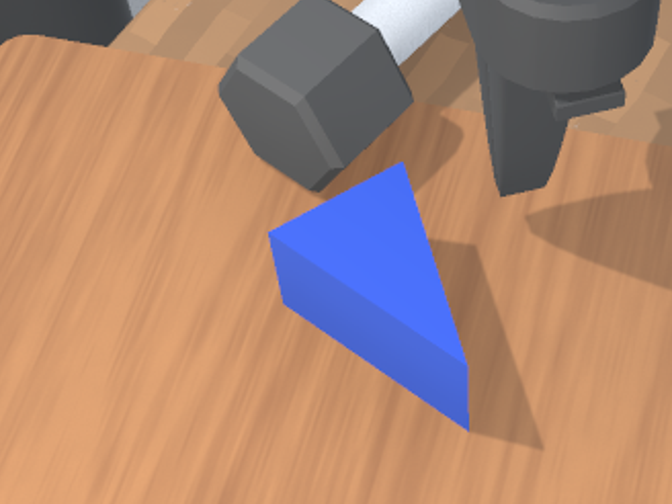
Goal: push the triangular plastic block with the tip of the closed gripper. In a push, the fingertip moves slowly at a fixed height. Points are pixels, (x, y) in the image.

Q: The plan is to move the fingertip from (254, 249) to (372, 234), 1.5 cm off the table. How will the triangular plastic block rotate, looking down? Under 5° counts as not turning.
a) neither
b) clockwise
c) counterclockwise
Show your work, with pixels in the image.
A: In the image, it goes mostly right.
The center of mass is at (381, 287). Projected to the push's height, it's at (382, 294).
The push's line passes above the center of mass.
Pushing right, above the center of mass, turns it clockwise.
Answer: b
